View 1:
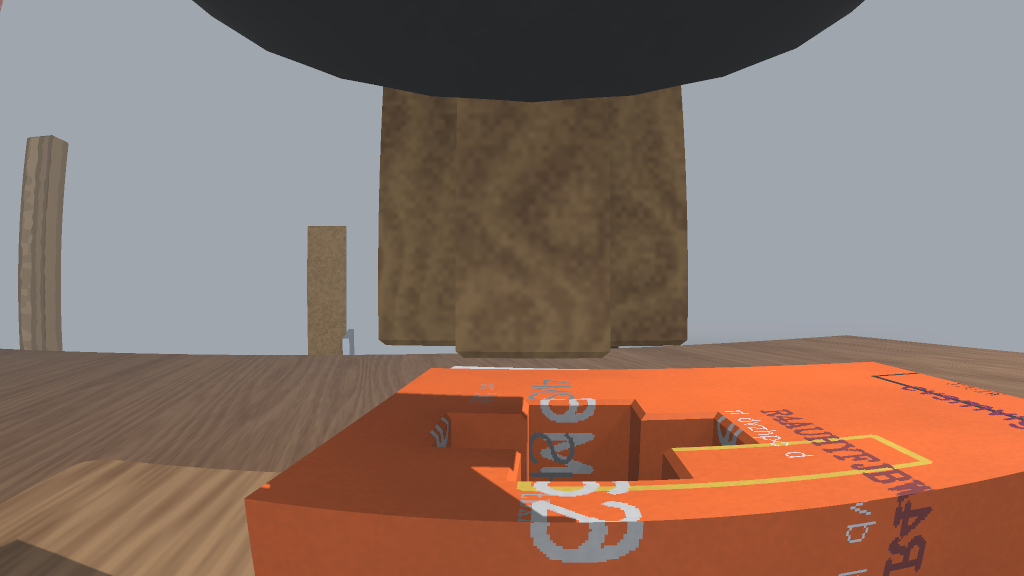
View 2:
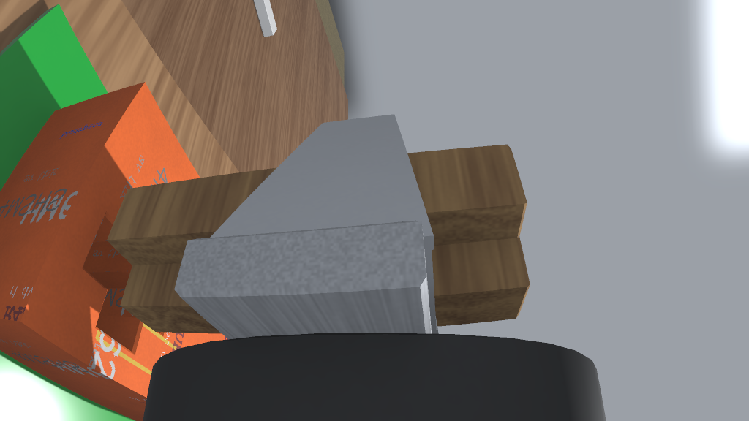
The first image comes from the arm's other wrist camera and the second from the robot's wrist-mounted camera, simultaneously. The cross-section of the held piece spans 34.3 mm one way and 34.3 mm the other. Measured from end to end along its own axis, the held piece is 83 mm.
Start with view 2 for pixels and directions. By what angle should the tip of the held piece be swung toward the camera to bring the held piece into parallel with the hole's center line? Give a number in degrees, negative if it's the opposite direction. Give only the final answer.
0
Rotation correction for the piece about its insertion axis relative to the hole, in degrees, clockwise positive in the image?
+2
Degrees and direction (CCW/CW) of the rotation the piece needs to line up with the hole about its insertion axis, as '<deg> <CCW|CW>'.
2 CW
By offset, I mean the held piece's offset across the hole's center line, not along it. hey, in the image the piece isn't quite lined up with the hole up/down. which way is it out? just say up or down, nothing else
up
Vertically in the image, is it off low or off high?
High
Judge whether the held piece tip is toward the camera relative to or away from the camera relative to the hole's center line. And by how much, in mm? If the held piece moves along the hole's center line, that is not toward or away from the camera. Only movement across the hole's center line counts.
toward, 4 mm
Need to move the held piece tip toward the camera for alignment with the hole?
no
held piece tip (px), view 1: [532, 340]
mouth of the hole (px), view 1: [588, 429]
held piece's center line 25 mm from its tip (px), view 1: [532, 136]
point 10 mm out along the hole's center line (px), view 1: [589, 346]
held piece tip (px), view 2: [154, 255]
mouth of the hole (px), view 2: [135, 279]
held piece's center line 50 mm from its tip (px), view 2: [352, 242]
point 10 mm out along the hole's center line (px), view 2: [163, 278]
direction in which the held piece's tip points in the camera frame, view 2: [-0.99, 0.09, 0.12]
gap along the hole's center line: 10 mm
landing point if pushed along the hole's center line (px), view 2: [124, 257]
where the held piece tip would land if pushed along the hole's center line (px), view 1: [532, 424]
